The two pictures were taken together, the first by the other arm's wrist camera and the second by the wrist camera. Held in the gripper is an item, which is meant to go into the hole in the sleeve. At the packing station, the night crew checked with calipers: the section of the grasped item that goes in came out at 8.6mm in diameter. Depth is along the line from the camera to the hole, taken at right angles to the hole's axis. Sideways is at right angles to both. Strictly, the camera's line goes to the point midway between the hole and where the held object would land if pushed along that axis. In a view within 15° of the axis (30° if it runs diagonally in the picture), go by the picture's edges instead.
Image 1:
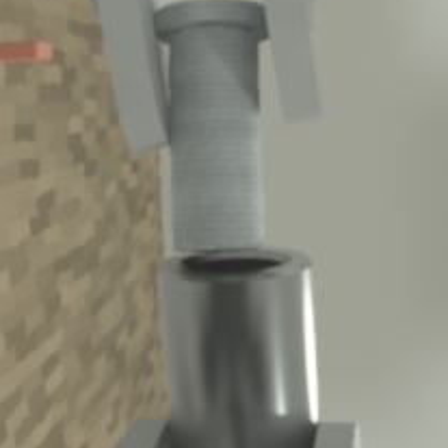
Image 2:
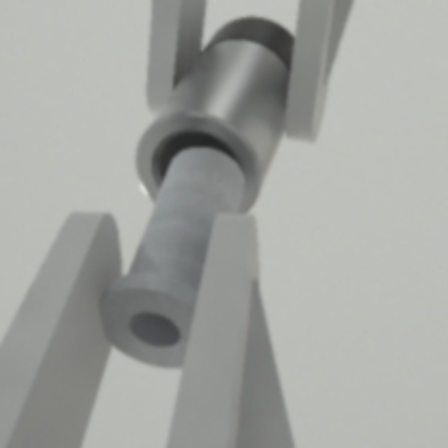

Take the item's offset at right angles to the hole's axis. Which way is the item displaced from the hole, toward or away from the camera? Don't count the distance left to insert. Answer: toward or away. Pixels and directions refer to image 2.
toward
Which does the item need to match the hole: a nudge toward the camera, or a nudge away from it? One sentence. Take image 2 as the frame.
It needs a nudge away from the camera.
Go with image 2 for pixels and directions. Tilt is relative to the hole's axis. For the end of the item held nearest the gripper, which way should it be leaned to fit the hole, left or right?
left
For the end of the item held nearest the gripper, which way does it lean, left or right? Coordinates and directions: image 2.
right
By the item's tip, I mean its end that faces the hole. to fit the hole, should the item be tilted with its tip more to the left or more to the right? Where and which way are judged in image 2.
right
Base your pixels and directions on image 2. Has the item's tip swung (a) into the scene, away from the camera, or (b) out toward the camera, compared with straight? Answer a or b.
b
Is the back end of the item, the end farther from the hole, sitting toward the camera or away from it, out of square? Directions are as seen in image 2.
Away from it
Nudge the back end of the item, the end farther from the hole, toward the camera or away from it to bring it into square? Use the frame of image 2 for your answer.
Toward the camera
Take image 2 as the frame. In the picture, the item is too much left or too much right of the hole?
Too much right
